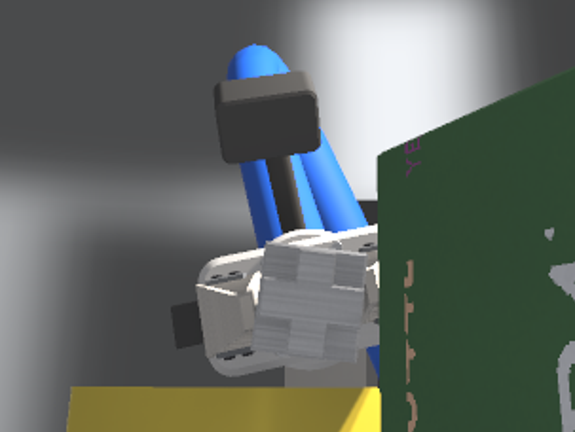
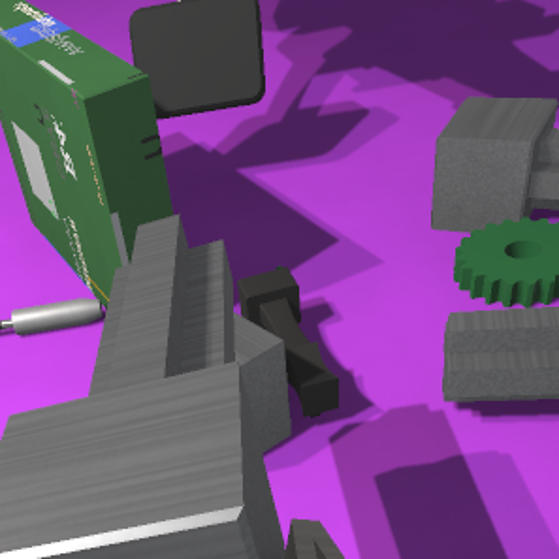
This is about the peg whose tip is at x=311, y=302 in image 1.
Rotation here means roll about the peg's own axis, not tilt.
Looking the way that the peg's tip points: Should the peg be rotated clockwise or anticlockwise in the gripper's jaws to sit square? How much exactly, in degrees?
Clockwise, 18°
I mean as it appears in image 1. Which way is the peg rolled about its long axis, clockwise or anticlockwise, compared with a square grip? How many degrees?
Clockwise, 18°
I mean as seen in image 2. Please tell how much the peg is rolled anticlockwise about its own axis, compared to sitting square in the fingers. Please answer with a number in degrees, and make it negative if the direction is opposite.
18
